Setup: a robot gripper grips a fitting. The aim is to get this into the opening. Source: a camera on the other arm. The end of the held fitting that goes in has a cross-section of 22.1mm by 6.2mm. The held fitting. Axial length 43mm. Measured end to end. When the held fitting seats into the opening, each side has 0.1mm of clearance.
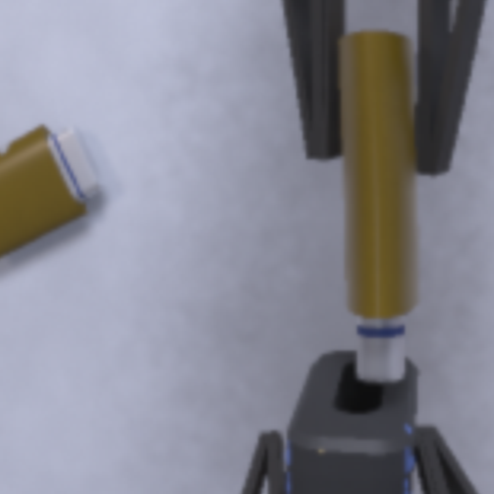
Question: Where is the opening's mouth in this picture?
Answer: [361, 385]
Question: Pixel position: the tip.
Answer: [382, 364]
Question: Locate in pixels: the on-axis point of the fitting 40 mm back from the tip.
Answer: [377, 68]
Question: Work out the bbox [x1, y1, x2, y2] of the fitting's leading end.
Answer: [358, 349, 404, 381]
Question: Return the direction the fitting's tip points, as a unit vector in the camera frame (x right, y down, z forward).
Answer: [0.04, 0.98, 0.18]
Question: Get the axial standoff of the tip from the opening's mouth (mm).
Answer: 3.6 mm
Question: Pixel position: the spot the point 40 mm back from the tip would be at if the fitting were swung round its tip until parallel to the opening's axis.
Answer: [388, 67]
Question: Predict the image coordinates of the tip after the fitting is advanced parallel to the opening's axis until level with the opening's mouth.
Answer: [381, 388]
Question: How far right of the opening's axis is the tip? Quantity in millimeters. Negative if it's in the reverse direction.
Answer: 2.9
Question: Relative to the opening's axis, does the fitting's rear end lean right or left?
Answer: Left
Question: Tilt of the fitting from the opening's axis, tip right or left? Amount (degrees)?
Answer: Right, 2 degrees
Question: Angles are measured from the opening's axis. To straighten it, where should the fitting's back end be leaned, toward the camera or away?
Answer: It should be leaned toward the camera.
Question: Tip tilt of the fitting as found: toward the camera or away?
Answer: As found, the tip is tilted 6° toward the camera.
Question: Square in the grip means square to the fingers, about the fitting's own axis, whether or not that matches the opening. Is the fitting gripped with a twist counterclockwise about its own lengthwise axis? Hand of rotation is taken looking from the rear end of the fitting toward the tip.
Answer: Yes
